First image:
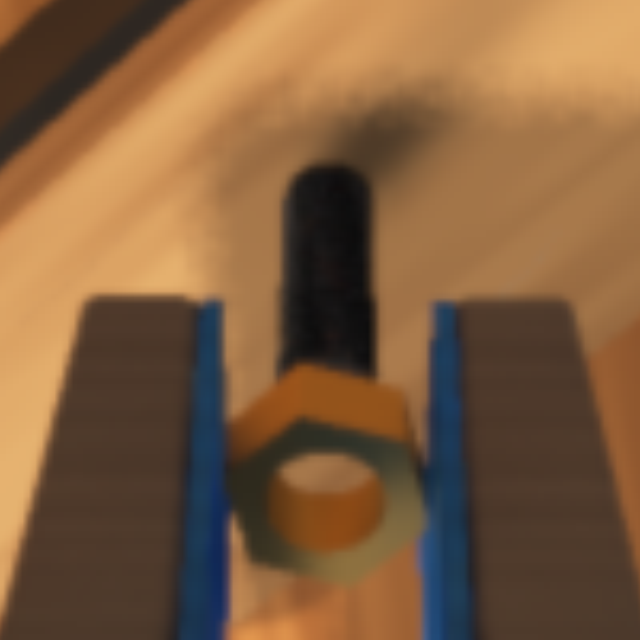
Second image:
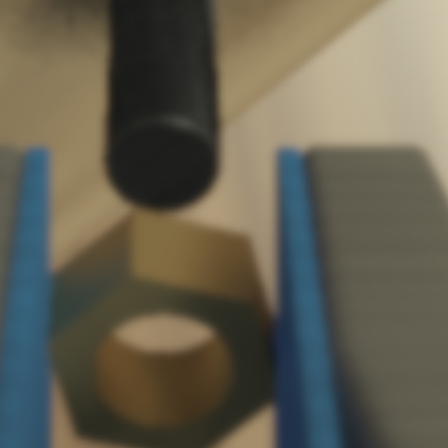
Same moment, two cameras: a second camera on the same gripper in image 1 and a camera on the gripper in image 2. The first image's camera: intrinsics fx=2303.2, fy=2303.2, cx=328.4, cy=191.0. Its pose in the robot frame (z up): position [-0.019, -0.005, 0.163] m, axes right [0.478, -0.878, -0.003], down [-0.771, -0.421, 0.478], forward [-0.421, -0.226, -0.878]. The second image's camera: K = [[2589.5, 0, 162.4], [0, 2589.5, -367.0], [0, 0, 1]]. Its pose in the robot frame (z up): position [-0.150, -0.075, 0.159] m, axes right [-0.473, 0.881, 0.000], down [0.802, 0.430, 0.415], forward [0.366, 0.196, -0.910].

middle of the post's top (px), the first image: (327, 398)
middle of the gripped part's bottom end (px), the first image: (326, 445)
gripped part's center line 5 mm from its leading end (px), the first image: (325, 502)
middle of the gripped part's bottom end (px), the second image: (163, 298)
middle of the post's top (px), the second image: (162, 168)
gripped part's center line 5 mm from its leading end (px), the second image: (163, 370)
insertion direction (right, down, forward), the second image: [0.00, -0.41, 0.91]
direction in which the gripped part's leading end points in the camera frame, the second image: [0.00, -0.41, 0.91]
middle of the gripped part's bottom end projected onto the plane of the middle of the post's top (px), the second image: (163, 200)
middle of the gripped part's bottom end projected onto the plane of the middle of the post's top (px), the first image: (326, 369)
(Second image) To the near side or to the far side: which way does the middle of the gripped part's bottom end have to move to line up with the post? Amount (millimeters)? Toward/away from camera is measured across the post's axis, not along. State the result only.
2 mm to the near side
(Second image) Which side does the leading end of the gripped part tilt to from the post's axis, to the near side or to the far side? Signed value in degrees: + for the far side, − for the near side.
0
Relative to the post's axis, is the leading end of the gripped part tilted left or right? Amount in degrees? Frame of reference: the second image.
0 degrees
